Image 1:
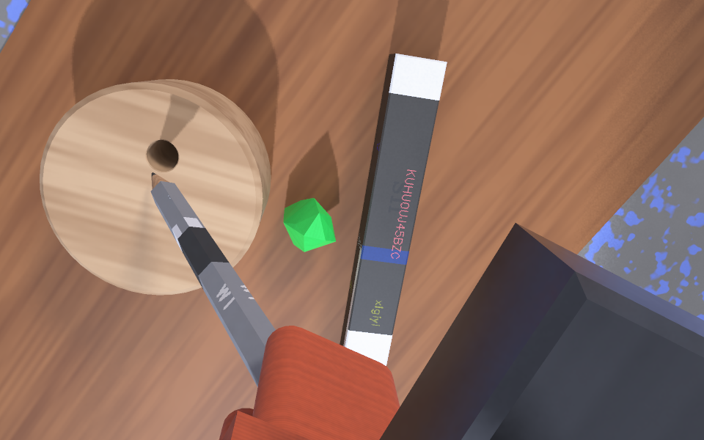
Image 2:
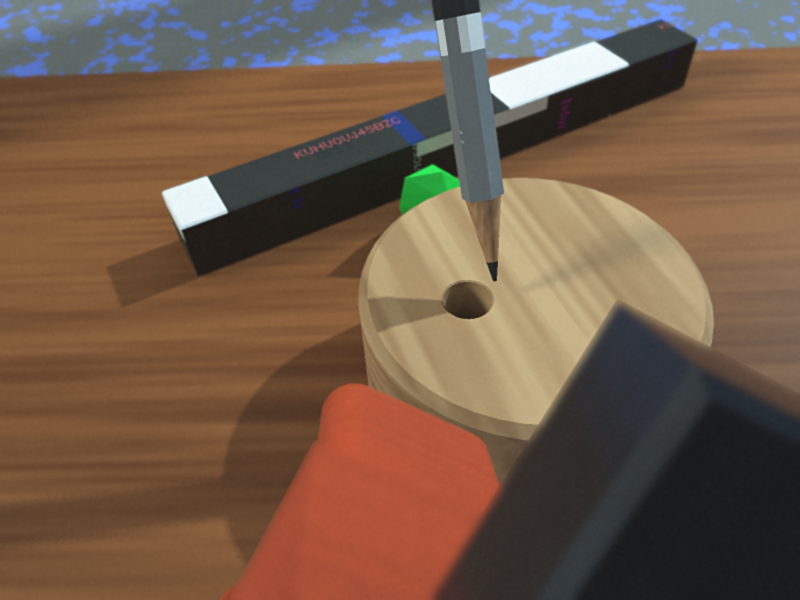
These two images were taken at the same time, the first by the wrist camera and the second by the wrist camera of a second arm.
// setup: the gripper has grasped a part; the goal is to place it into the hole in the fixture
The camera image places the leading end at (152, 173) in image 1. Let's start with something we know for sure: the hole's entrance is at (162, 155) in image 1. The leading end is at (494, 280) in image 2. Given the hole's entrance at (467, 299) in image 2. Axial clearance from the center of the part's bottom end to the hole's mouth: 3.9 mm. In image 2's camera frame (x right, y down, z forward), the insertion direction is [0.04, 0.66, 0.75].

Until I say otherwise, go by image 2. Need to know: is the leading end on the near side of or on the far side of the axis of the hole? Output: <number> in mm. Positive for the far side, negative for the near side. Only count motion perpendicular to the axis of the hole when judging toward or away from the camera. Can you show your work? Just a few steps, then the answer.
Image 2: leading end at (494, 280), hole at (467, 299)
Image 1: leading end at (152, 173), hole at (162, 155)
Let g be the gap along the axis, d the offset away from image 2's camera, and s the offset to the right in image 2
s ≈ 5.1 mm
In image 2 it looks 3.9 mm out along the axis: 0.67 g + 0.75 d - 0.02 s = 3.9
In image 1 it looks 3.1 mm across the axis (down is positive): 0.97 d + 0.26 s = 3.1
Solving: g = 3.9 mm, d = 1.8 mm
Final answer: 1.8

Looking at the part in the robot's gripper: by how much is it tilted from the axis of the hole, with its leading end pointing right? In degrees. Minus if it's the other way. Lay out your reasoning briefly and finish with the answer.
Leading end at (494, 280)
30 mm back along its center line: (473, 127)
If it were straight, that would be at (506, 155)
The difference has a component of 35.9 px left
At about 5.83 px/mm, that's 35.9 / 5.83 = 6.2 mm
Its tail end leans asin(6.2 / 30) = 12° that way, so its leading end points right
Final answer: 12

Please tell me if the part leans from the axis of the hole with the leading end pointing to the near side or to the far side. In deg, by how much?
near side, 26°
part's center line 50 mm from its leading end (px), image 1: (195, 242)
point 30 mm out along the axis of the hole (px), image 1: (130, 175)
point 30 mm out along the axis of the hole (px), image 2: (474, 180)
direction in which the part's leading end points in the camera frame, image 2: [0.18, 0.92, 0.36]
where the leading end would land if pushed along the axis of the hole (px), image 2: (493, 294)
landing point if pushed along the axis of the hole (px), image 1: (156, 171)

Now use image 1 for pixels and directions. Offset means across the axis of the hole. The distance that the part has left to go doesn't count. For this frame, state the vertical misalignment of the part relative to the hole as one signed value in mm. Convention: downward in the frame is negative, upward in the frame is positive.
-4.9 mm

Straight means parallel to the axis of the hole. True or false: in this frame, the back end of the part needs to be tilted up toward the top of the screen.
True

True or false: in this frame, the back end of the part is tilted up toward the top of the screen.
False
